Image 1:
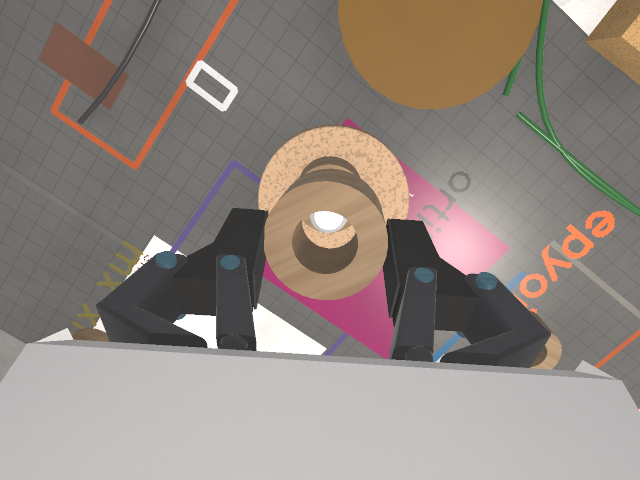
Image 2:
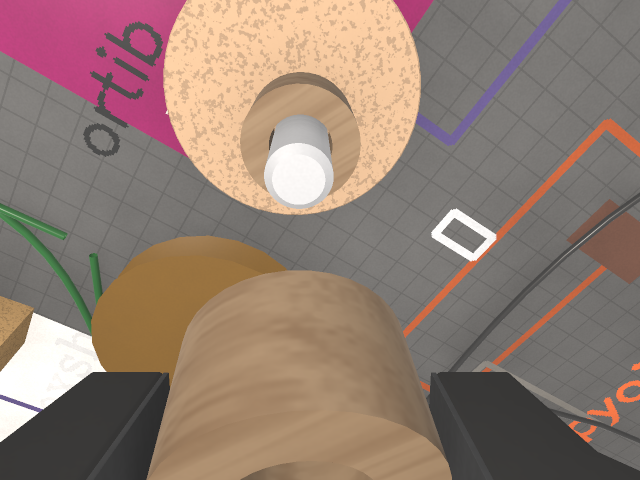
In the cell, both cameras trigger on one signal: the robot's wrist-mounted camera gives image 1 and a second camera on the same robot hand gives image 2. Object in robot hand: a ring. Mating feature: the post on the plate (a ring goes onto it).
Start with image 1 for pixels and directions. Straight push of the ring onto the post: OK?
No. Swing the ring's tail end 3 deg right and 3 deg away from the camera, pivoting on its leading end. Move the ring 12.4 mm away from the camera. Then guide it straight on.
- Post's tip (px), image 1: (328, 216)
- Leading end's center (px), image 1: (329, 221)
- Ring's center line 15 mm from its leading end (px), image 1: (326, 235)
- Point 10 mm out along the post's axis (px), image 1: (328, 224)
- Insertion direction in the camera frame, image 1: [0.03, -0.36, 0.93]
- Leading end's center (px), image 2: (295, 358)
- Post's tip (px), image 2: (298, 180)
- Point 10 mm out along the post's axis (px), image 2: (297, 197)
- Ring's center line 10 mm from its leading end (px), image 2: (297, 414)
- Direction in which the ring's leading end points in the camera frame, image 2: [-0.08, -0.53, 0.84]
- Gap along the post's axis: 43.3 mm
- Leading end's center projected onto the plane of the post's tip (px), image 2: (300, 228)
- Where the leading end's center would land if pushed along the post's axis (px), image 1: (330, 187)
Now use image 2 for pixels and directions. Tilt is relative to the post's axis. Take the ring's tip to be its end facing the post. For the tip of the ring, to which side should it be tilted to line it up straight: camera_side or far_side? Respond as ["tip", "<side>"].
["tip", "far_side"]
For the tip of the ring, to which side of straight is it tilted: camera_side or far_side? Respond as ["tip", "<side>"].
["tip", "camera_side"]
